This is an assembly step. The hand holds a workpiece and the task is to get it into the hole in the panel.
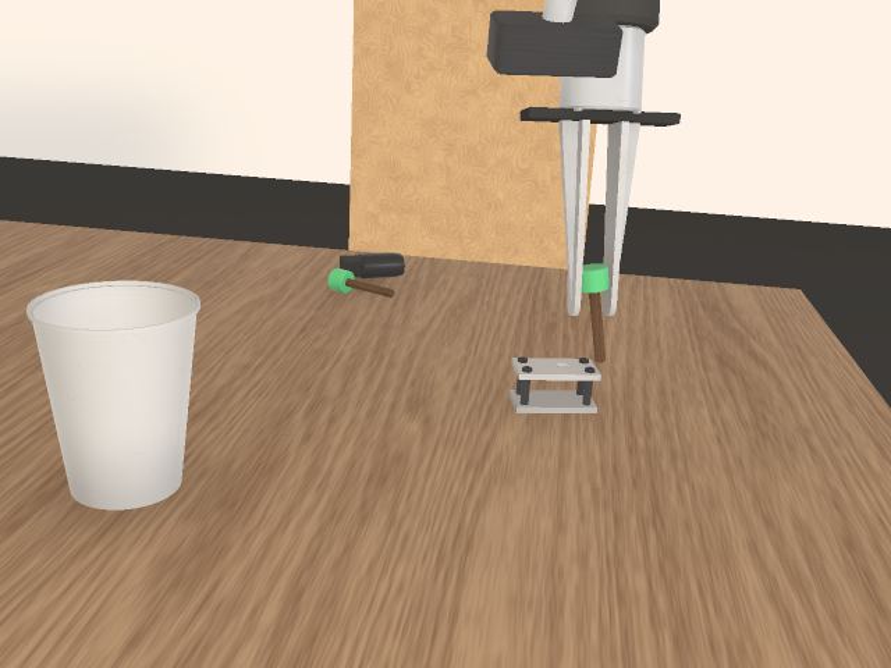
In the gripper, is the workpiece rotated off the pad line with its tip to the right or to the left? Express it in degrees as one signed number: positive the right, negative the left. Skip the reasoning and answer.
+10
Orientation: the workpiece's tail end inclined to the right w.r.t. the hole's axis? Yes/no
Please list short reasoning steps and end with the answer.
Tip at (600,361)
50 mm back along its center line: (593,280)
If it were straight, that would be at (609,281)
The difference has a component of 16.3 px to the left
At about 1.74 px/mm, that's 16.3 / 1.74 = 9.4 mm
Its tail end leans asin(9.4 / 50) = 11° that way, so its tip points to the right
So: No
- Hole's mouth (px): (562,366)
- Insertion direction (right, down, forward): [-0.06, 0.94, 0.33]
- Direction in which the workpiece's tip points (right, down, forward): [0.12, 0.95, 0.28]
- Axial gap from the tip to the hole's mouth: 4.9 mm
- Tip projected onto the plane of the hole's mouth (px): (599,369)
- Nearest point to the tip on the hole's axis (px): (563,358)
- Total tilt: 11 degrees
